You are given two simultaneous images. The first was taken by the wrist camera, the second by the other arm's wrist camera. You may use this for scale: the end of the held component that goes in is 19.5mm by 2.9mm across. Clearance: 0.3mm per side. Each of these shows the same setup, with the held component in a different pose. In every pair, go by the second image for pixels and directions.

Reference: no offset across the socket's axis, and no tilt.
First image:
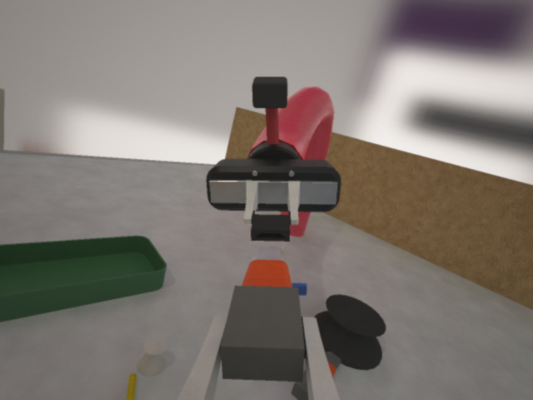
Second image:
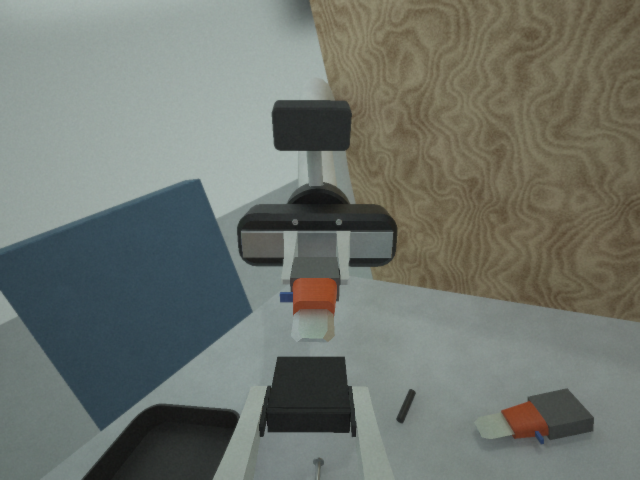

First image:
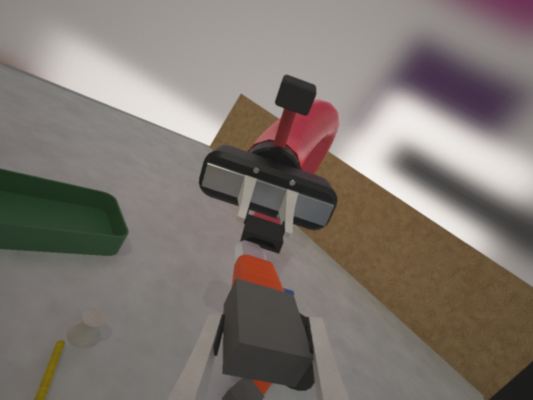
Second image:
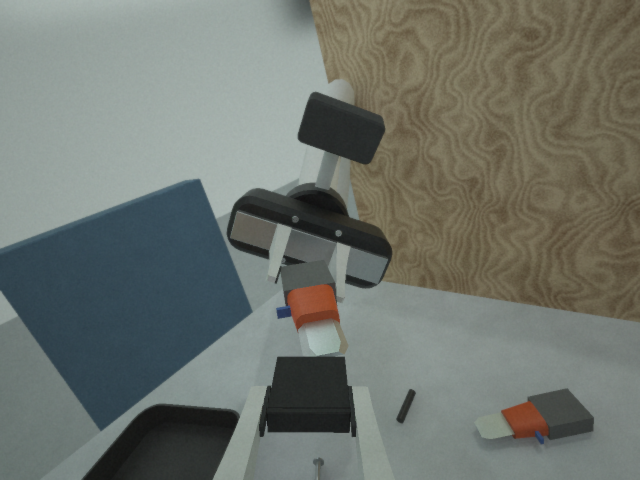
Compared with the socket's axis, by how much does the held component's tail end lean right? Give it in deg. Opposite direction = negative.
-10
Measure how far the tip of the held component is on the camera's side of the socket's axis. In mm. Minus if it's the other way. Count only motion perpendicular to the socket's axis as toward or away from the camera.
0.0
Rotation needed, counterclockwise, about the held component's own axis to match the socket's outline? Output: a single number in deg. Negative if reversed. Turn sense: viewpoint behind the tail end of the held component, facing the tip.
6
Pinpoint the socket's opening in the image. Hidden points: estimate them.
[311, 365]
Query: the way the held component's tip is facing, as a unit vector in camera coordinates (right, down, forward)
[0.17, 0.31, -0.93]
